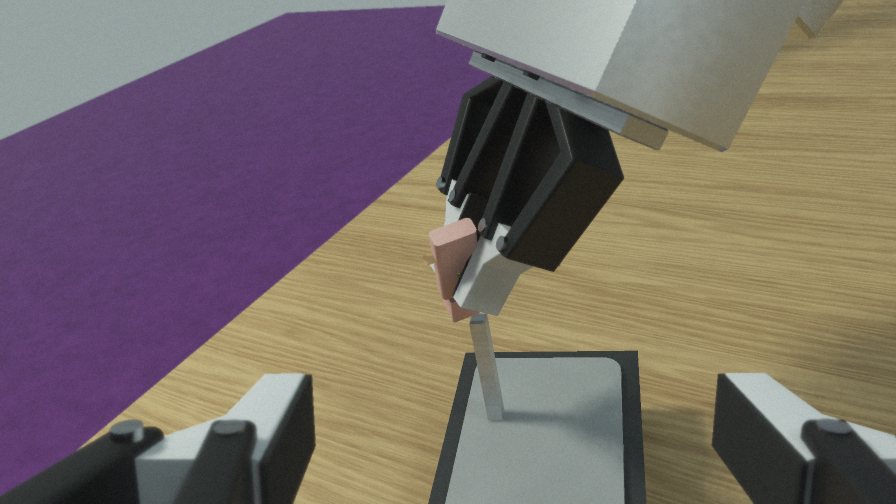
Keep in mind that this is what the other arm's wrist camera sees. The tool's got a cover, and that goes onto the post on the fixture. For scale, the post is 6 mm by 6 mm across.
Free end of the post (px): (477, 317)
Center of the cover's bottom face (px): (461, 307)
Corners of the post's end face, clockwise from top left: (473, 313), (484, 313), (482, 320), (471, 320)
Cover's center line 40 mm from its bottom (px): (453, 240)
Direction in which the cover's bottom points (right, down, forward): [0.08, 0.60, 0.79]
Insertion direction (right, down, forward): [0.17, 0.84, 0.52]
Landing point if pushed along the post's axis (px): (463, 317)
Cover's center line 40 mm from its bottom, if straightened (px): (442, 212)
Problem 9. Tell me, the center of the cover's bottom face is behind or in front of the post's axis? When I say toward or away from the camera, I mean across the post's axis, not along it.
Behind
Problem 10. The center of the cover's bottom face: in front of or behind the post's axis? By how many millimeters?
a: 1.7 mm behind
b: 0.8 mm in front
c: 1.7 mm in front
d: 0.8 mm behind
a
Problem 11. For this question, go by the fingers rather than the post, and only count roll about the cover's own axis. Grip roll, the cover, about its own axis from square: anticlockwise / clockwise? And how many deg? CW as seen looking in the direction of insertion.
Clockwise, 1 degree
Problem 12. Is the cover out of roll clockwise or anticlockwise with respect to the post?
Anticlockwise
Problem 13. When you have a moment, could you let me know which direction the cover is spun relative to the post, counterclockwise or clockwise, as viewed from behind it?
Counterclockwise
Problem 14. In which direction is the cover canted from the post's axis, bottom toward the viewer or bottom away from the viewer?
Away
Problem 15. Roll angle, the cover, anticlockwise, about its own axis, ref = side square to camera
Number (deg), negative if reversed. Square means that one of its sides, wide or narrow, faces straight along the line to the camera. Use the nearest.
+17
